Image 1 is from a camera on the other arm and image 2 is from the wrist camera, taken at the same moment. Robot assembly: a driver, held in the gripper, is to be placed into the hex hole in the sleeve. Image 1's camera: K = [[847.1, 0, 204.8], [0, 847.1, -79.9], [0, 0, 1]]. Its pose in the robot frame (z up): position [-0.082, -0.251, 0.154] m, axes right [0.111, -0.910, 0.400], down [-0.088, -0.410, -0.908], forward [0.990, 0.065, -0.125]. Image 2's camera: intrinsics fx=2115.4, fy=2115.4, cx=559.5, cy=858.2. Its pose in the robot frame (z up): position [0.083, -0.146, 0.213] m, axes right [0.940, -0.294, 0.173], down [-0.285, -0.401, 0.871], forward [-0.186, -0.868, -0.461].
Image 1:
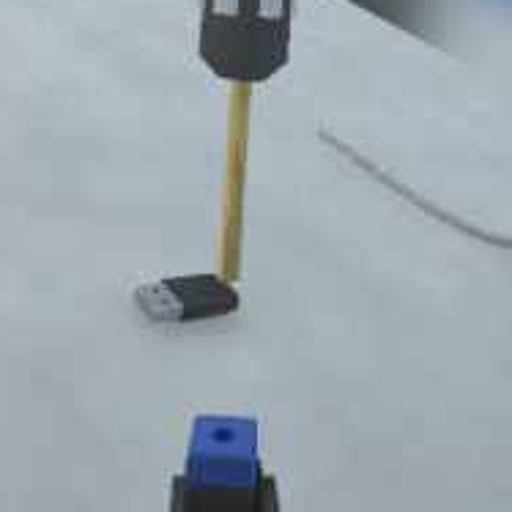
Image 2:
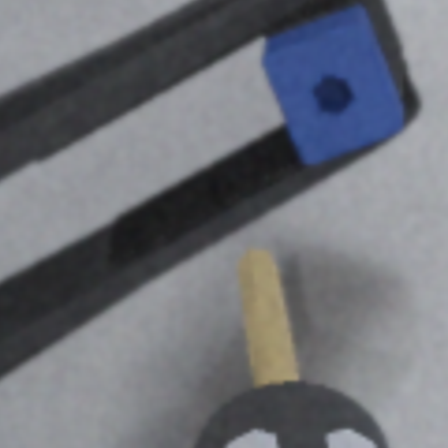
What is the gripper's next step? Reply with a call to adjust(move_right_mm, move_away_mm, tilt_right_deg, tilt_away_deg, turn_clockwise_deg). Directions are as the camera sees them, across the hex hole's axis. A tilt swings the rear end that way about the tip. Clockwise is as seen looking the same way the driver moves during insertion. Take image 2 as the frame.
adjust(4.8, -4.5, -7, 0, -1)
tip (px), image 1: [228, 279]
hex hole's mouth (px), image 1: [223, 434]
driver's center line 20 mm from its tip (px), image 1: [237, 148]
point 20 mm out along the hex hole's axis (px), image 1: [222, 315]
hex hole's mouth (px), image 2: [332, 96]
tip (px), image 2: [256, 265]
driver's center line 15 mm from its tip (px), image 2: [271, 349]
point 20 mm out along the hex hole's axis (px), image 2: [326, 178]
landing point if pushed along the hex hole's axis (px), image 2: [274, 137]
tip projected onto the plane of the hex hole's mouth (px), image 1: [229, 462]

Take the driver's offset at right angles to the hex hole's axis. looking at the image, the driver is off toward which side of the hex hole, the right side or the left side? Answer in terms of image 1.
the right side

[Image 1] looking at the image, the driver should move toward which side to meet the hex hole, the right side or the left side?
the left side

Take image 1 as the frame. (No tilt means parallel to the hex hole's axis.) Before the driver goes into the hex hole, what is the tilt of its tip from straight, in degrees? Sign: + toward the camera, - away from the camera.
+6°

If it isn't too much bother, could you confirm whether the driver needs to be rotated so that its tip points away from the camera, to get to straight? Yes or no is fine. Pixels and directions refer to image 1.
Yes
